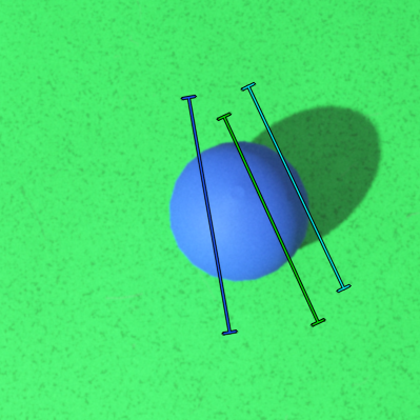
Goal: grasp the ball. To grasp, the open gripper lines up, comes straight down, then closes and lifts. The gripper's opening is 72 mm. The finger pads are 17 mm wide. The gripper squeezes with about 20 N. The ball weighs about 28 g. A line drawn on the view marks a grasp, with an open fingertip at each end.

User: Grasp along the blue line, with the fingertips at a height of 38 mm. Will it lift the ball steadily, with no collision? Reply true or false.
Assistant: false
